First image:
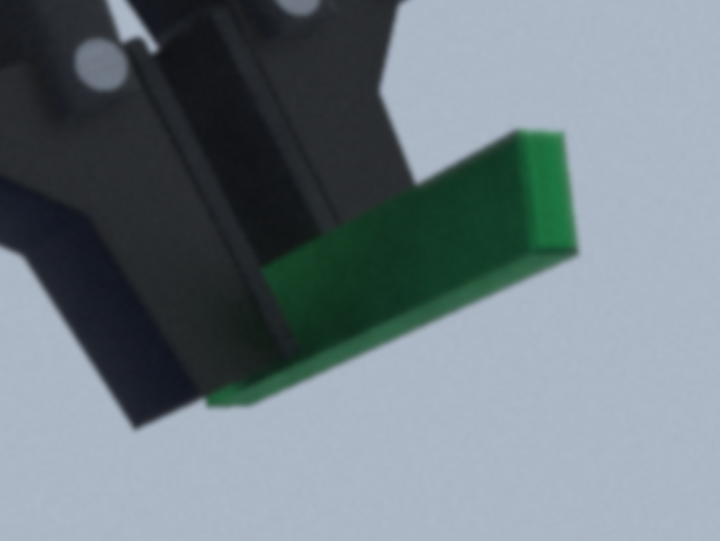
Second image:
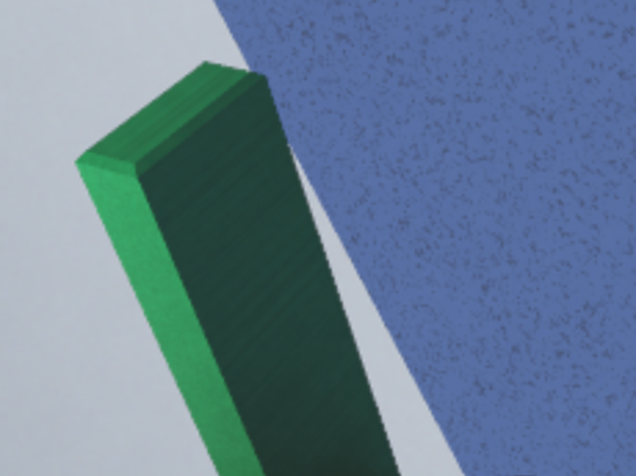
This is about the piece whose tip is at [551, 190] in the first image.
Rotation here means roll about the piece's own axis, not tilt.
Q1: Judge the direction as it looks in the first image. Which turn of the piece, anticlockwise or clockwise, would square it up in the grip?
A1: anticlockwise
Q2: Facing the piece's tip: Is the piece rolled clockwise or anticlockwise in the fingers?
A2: clockwise
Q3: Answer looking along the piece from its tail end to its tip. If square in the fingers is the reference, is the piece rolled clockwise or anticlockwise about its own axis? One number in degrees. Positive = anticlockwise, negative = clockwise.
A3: 24
